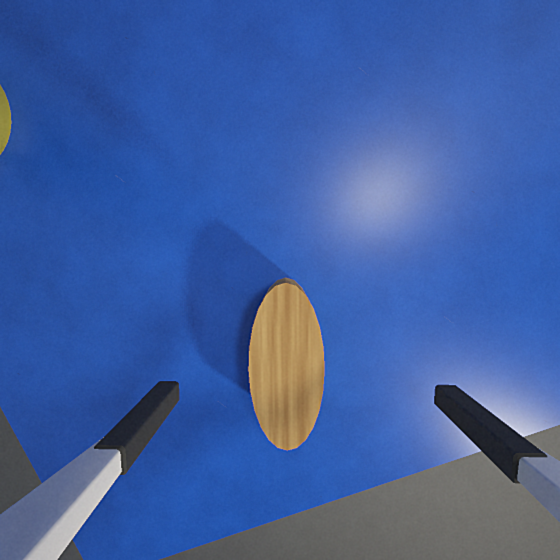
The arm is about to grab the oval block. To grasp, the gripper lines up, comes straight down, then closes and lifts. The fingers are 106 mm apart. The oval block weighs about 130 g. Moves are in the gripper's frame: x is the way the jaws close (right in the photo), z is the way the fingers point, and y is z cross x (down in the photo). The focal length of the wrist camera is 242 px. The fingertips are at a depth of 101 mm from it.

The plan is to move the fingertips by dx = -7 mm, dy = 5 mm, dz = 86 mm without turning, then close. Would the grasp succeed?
Yes

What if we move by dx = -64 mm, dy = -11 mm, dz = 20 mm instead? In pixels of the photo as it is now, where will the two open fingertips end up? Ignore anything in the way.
[70, 347] and [280, 349]

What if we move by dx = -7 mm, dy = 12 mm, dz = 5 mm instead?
[169, 410] and [408, 414]

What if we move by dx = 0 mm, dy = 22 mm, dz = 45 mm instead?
[212, 383] and [386, 386]

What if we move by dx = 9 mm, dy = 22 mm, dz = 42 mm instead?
[226, 386] and [403, 389]

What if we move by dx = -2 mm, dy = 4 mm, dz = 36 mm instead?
[203, 361] and [390, 363]

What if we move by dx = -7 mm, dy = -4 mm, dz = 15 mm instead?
[178, 365] and [401, 367]

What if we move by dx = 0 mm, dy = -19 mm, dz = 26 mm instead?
[200, 328] and [404, 329]

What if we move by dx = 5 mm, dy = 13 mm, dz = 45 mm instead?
[220, 369] and [395, 371]
